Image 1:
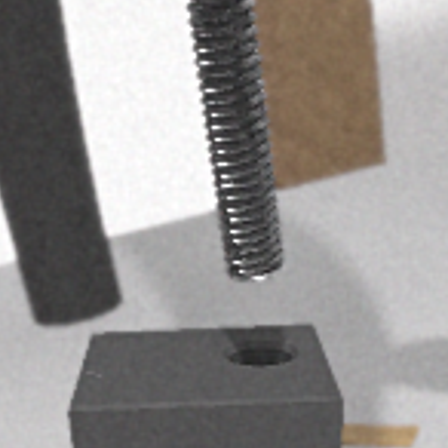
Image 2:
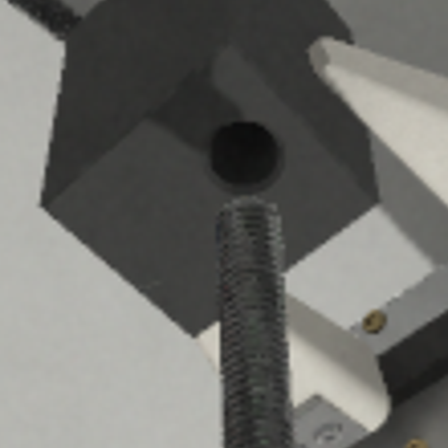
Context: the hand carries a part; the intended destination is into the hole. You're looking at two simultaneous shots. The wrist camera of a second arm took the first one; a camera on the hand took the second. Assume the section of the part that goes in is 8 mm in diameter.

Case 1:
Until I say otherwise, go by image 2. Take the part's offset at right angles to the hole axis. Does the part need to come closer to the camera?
Yes.

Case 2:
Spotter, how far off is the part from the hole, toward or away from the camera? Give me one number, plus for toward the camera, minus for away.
-1 mm

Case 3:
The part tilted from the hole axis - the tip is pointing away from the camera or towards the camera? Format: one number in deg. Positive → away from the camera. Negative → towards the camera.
-12

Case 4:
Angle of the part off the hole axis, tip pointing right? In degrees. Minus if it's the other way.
0
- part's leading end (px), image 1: (255, 269)
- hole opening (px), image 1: (260, 352)
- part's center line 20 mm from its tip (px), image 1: (233, 107)
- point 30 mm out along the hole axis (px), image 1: (259, 113)
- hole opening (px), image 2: (243, 158)
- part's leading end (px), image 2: (248, 220)
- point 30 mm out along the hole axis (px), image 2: (248, 305)
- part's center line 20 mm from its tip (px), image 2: (254, 352)
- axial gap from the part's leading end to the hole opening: 12 mm
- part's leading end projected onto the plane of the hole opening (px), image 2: (246, 167)
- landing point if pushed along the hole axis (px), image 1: (256, 355)

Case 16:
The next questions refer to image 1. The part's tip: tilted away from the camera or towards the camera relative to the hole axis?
away

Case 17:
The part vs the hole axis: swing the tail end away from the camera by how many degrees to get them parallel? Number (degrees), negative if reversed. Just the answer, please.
10

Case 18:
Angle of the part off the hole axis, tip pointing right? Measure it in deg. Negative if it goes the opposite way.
7

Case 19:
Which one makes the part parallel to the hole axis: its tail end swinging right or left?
right
